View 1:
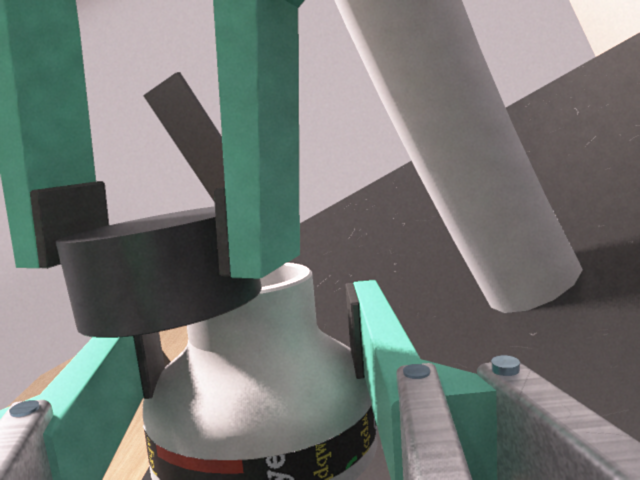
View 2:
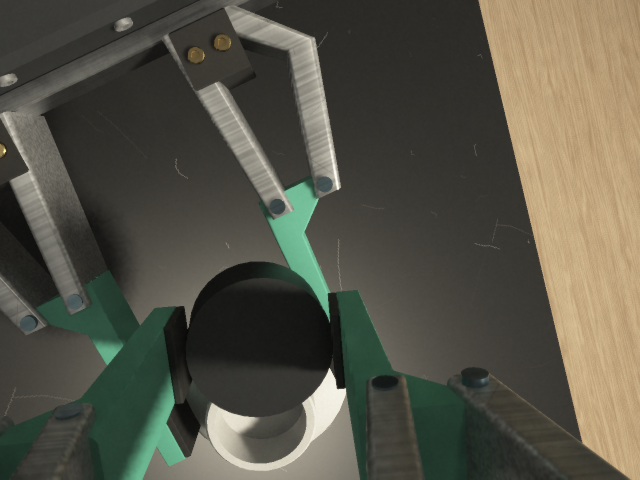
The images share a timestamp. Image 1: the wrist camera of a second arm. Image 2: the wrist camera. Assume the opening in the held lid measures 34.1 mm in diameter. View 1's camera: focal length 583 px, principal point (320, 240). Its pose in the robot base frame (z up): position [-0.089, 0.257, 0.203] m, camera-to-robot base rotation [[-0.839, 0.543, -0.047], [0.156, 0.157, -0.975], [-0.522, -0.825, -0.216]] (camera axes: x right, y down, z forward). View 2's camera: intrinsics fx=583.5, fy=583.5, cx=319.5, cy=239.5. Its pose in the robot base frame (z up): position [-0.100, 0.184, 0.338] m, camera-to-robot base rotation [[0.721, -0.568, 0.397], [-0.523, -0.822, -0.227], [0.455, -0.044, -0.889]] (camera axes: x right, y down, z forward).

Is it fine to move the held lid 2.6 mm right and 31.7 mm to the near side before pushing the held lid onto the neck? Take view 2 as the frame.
Not yet. That move goes the wrong way. Tilt the held lid's tail end 5° left, pivoting on its leading end. Move the held lid 2.6 mm right and 31.7 mm to the far side. Then guide it straight on.
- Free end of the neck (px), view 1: (247, 276)
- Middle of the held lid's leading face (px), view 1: (172, 306)
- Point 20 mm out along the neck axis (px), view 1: (239, 199)
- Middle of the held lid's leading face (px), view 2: (257, 325)
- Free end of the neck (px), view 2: (261, 422)
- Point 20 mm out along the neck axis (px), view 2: (259, 462)
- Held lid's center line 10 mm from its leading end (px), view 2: (259, 337)
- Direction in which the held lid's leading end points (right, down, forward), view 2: [-0.16, -0.20, 0.97]
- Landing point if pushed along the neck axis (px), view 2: (257, 323)
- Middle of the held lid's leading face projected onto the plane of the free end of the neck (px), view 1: (173, 314)
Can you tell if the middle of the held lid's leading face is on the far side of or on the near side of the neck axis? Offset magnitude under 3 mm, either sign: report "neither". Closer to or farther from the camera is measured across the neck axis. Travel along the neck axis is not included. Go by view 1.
Near side
